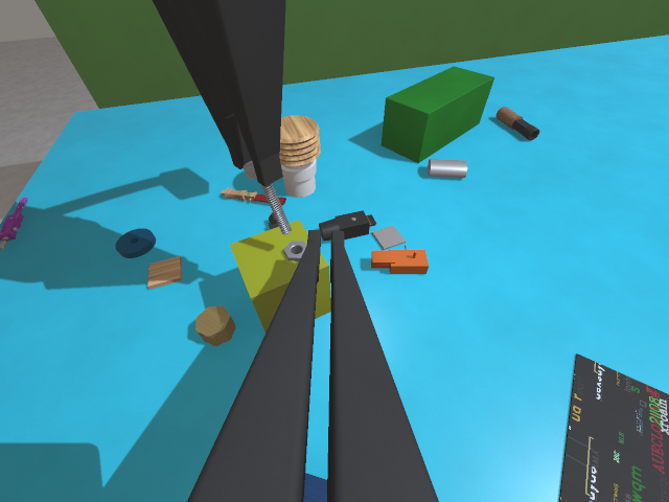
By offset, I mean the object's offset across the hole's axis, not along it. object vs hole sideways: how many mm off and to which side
3.5 mm, left
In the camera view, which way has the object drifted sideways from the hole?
To the left
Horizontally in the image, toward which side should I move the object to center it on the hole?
The right.
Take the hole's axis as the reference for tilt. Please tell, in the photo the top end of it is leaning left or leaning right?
left
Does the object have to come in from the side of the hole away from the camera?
Yes
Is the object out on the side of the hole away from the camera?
Yes
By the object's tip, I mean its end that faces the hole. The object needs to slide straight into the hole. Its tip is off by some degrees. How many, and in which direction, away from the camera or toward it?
18.6 degrees, toward the camera.
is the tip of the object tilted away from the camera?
no
